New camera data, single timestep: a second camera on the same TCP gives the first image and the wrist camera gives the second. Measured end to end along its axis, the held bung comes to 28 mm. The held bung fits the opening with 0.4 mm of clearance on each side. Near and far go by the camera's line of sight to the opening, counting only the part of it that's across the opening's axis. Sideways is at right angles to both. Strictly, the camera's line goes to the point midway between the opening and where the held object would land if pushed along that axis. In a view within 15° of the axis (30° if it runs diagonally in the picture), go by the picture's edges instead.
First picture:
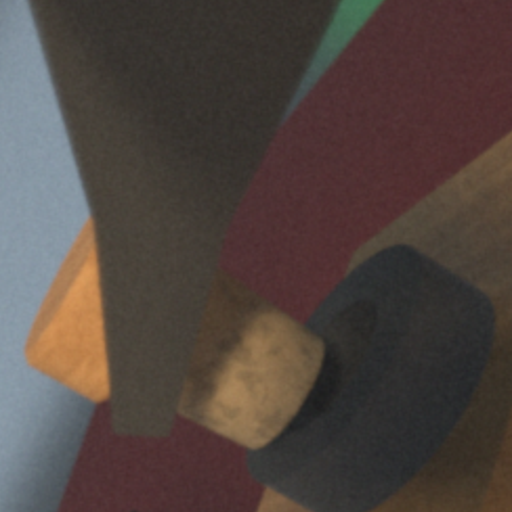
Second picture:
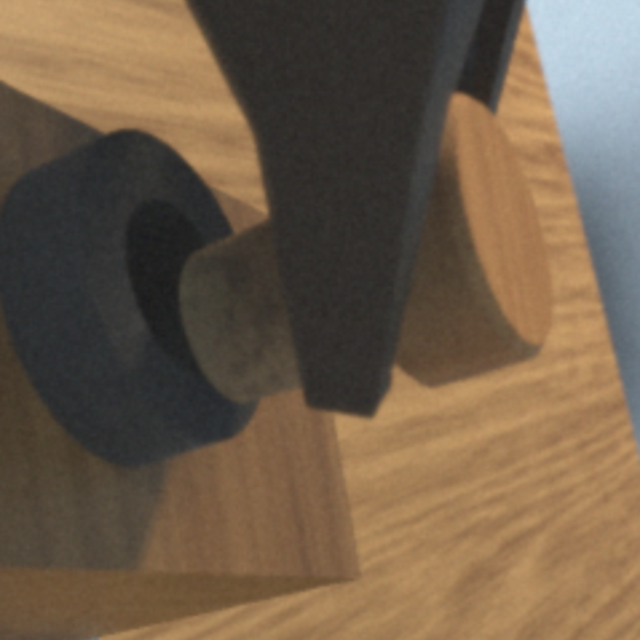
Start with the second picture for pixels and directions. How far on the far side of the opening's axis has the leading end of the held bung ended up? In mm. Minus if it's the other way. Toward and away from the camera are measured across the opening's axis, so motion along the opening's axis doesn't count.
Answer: +1.6
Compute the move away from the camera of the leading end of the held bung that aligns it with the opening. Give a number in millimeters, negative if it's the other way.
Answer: -1.6
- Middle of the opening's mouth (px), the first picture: (326, 365)
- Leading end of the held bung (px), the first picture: (282, 392)
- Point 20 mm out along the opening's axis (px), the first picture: (175, 276)
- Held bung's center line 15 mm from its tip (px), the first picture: (171, 328)
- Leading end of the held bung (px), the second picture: (224, 327)
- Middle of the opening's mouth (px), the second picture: (180, 287)
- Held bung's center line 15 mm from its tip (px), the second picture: (366, 275)
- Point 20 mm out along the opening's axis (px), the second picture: (371, 212)
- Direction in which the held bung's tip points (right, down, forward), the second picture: [-0.83, 0.18, 0.52]
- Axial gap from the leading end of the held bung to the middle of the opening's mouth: 2.1 mm
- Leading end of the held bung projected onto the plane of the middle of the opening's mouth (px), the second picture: (205, 334)
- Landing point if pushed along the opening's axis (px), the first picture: (297, 401)
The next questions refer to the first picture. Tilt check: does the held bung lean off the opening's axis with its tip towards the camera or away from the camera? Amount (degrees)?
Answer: 0°
